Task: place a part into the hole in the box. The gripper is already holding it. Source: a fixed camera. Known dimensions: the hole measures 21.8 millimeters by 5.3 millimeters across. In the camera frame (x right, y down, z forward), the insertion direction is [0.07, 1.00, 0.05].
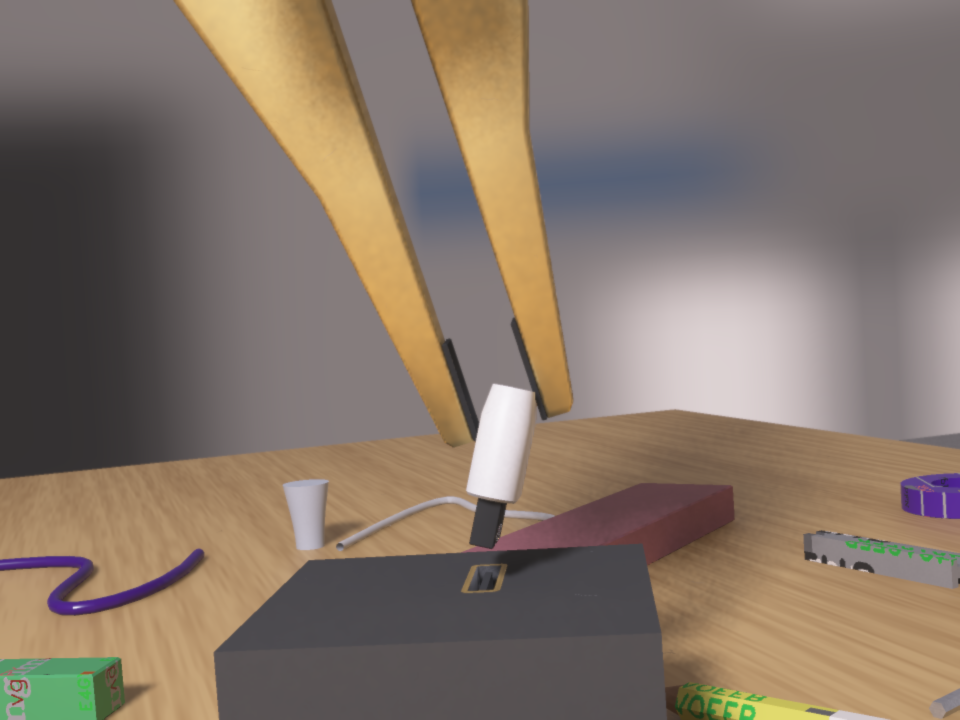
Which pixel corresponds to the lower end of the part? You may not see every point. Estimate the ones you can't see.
(484, 541)
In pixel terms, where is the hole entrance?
(485, 577)
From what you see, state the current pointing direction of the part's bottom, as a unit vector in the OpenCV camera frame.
[-0.20, 0.98, -0.02]
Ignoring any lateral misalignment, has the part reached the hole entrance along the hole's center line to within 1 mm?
No
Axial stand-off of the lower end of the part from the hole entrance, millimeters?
7 mm
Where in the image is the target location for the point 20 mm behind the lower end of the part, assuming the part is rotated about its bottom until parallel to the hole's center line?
(478, 443)
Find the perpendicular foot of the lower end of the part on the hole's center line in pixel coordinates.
(482, 542)
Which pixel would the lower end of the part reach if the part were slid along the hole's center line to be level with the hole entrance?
(487, 576)
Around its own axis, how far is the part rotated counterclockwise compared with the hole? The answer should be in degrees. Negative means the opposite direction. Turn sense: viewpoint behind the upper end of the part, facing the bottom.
0.0
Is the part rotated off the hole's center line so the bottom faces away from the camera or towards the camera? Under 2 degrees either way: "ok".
Towards
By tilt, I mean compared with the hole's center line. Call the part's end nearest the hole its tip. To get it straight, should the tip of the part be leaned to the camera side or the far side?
Lean it 4.3° to the far side.
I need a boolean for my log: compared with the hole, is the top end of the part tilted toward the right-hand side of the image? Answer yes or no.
yes
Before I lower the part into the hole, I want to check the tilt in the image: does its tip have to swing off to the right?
Yes
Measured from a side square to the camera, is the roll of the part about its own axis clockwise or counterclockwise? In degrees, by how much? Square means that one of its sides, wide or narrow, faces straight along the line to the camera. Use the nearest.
3.2 degrees clockwise
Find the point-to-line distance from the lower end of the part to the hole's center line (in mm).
1
